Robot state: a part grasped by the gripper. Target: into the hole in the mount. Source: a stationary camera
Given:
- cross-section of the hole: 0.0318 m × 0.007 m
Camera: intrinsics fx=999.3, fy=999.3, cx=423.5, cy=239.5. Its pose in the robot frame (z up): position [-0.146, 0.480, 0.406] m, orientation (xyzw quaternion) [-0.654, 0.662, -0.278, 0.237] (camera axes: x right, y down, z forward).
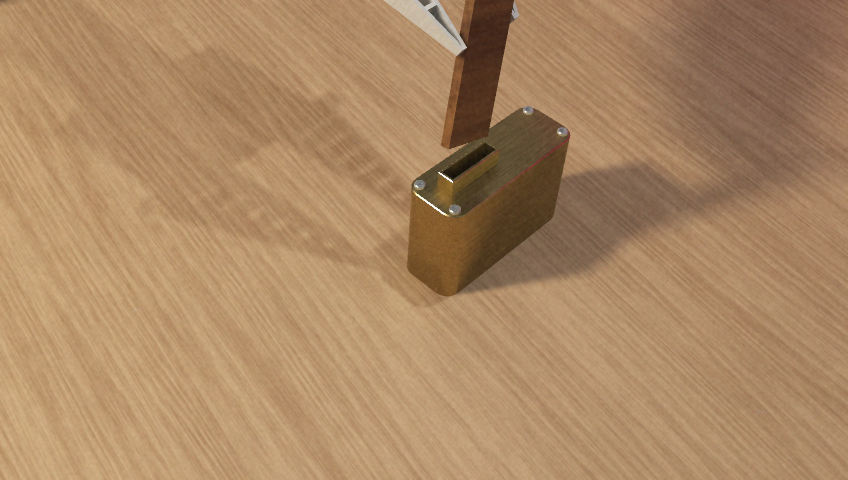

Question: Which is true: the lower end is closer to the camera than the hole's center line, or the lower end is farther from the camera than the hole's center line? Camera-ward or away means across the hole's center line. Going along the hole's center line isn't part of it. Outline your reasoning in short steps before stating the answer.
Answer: Lower end at [464, 141], hole at [469, 160]
Gap along the axis ≈ 13.8 mm
Pushed straight in, it lands at [462, 161]
Its miss has a component of 1.8 px closer to the camera
Scale that way ≈ 1.36 px/mm
Offset = 1.8 / 1.36 = 1.3 mm
=> Closer
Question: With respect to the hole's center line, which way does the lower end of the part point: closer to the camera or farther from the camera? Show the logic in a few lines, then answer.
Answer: Lower end at [464, 141]
50 mm back along its center line: [482, 42]
If it were straight, that would be at [473, 57]
The difference has a component of 20.6 px farther from the camera
At about 1.32 px/mm, that's 20.6 / 1.32 = 15.6 mm
Its back end leans asin(15.6 / 50) = 18° that way, so its lower end points closer to the camera
=> Closer
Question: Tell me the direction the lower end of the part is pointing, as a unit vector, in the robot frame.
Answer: [-0.30, 0.11, -0.95]
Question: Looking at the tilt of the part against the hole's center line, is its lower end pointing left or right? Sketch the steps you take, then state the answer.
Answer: Lower end at [464, 141]
50 mm back along its center line: [482, 42]
If it were straight, that would be at [473, 57]
The difference has a component of 7.3 px right
At about 2.19 px/mm, that's 7.3 / 2.19 = 3.3 mm
Its back end leans asin(3.3 / 50) = 4° that way, so its lower end points left
=> Left
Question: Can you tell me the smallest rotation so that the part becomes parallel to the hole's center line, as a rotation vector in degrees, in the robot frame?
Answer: [-6, -18, 0]
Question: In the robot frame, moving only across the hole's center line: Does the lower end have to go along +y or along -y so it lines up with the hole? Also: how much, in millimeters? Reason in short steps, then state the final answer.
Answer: Move right ≈ 3.3 mm, along [-0.13, -0.99, 0.00]
Move farther from the camera ≈ 1.3 mm, along [0.99, -0.13, 0.00]
y: 3.3 × -0.99 + 1.3 × -0.13 = -3.4 mm
=> 3.4 mm -y
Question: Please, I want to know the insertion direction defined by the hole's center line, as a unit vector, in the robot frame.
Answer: [0.00, 0.00, -1.00]
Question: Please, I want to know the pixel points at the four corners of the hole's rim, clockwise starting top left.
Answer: [442, 172], [485, 142], [495, 149], [452, 179]
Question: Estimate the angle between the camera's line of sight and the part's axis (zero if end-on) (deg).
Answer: 67
